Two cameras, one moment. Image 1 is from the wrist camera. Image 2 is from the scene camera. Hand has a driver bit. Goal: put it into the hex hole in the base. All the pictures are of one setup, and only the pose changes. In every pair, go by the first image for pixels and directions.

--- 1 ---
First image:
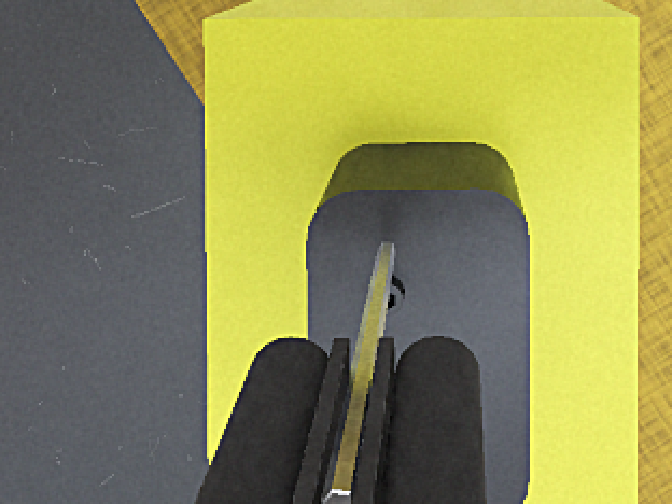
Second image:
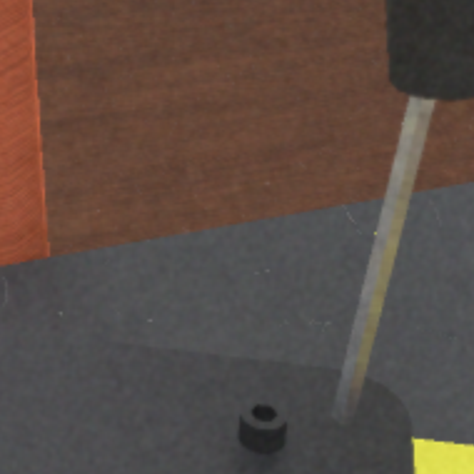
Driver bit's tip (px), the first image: (386, 249)

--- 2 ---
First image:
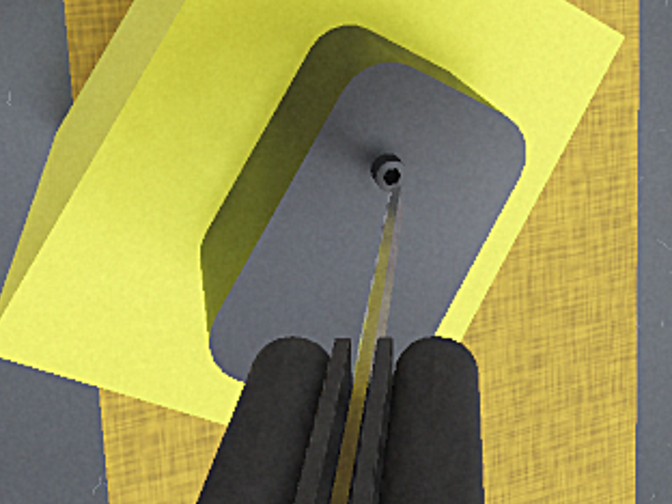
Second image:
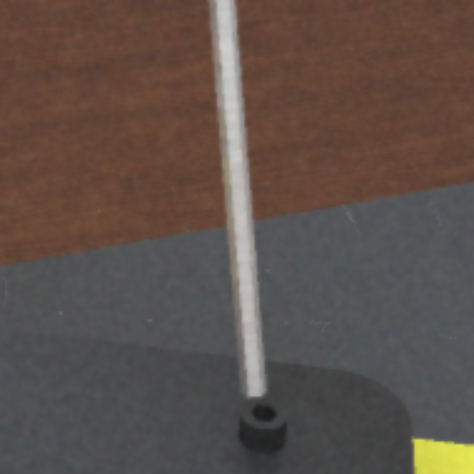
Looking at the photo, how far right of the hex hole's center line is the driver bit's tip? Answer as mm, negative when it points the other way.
0.1
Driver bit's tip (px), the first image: (397, 193)

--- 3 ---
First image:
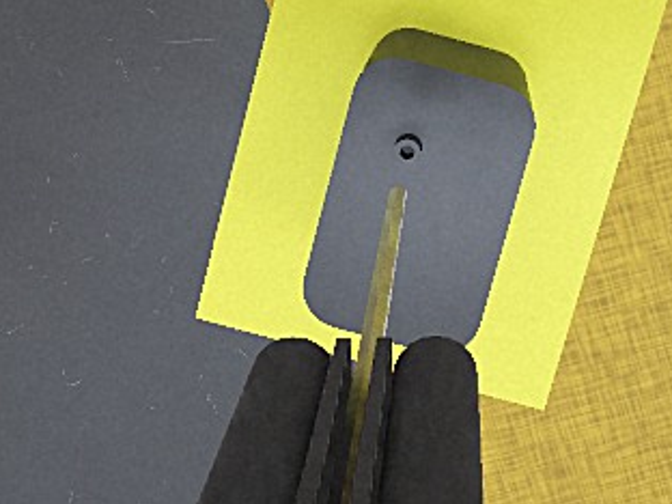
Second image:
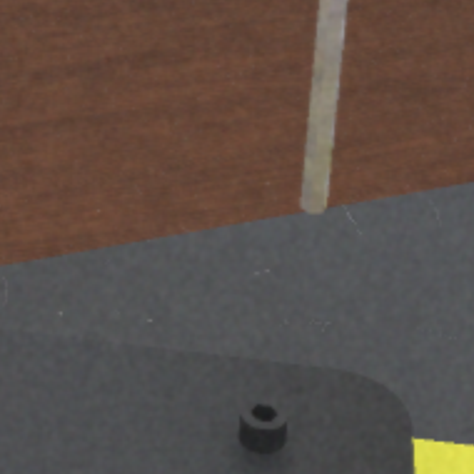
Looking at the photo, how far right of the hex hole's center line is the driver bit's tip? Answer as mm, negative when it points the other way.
0.2
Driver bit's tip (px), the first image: (398, 193)

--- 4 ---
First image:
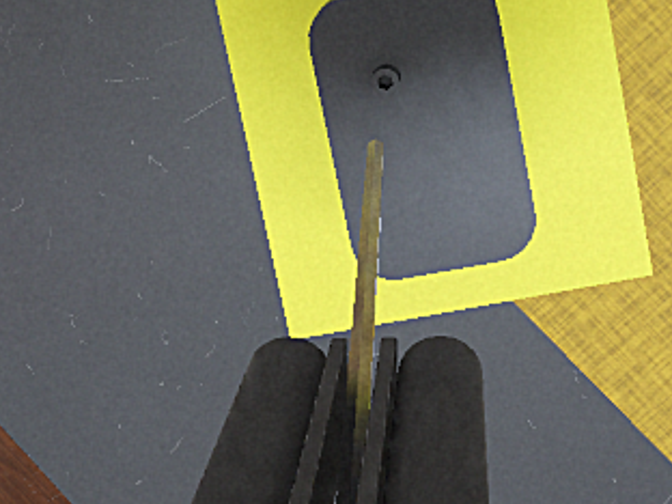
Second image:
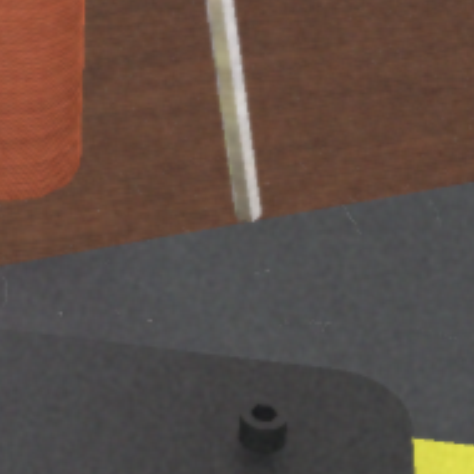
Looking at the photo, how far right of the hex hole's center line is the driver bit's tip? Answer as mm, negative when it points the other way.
1.7
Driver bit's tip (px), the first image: (375, 146)

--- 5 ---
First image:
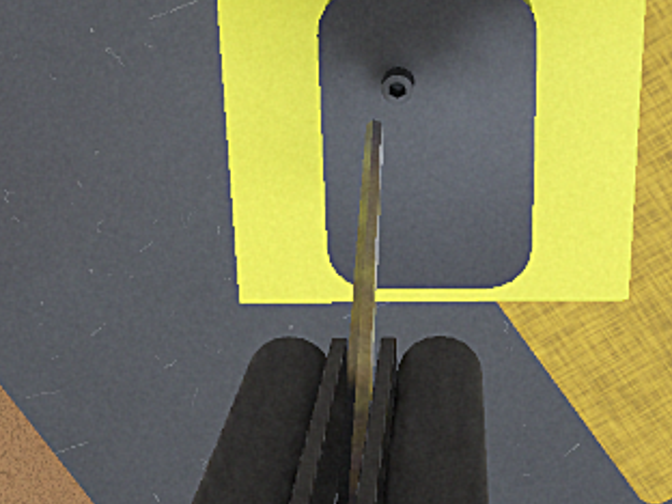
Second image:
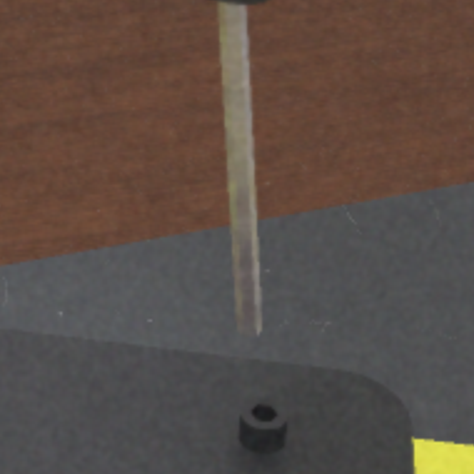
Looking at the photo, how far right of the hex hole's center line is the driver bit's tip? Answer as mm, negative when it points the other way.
-2.7
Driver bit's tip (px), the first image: (374, 126)

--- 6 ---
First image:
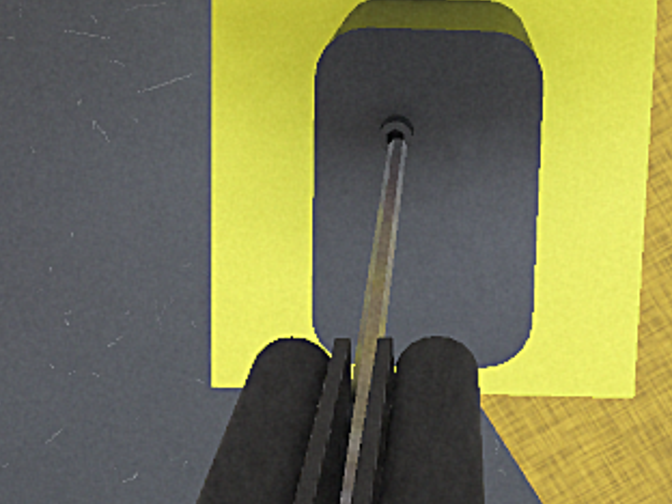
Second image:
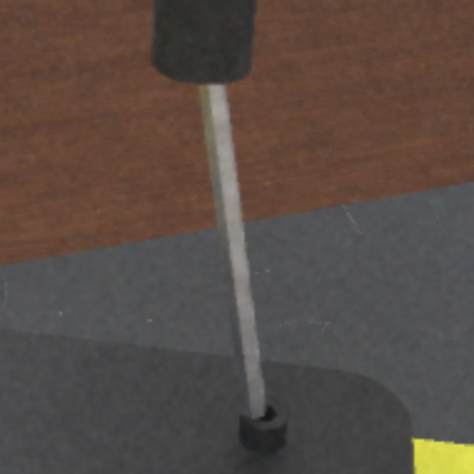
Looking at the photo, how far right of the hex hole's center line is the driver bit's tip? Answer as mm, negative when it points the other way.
0.6
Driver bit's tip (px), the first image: (397, 145)
